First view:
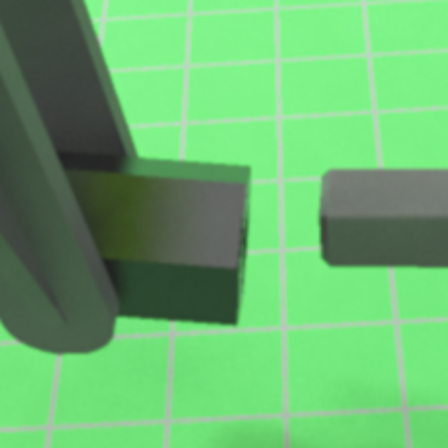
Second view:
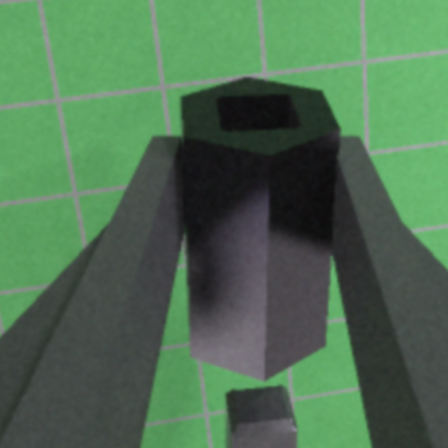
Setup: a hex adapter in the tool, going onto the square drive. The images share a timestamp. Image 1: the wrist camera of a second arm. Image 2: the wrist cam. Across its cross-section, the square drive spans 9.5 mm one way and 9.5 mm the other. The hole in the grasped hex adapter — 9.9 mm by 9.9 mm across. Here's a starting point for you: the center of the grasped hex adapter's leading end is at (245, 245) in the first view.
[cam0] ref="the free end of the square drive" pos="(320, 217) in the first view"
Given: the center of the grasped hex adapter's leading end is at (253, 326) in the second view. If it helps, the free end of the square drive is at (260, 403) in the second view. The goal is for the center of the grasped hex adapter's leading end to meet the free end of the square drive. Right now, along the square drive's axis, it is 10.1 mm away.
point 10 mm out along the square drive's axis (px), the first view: (243, 217)
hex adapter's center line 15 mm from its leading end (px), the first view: (131, 236)
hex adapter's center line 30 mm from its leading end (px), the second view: (256, 147)
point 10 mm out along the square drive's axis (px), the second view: (261, 346)
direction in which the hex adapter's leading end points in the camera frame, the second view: [-0.01, 0.90, 0.44]
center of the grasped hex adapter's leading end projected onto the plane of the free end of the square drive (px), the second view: (253, 382)
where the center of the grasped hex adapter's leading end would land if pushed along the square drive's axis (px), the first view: (322, 245)

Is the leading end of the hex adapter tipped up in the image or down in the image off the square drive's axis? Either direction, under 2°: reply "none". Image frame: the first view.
down

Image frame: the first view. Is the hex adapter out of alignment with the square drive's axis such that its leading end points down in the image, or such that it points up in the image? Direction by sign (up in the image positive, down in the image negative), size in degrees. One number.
-4.1

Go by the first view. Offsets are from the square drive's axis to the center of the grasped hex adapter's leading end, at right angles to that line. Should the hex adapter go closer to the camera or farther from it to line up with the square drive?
Closer

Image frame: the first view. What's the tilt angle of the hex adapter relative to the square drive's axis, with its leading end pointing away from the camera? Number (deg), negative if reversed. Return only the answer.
4.6

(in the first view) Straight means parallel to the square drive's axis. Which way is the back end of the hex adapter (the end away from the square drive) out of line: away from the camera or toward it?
Toward it

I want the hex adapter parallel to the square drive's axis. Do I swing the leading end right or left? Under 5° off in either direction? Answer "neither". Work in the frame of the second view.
neither
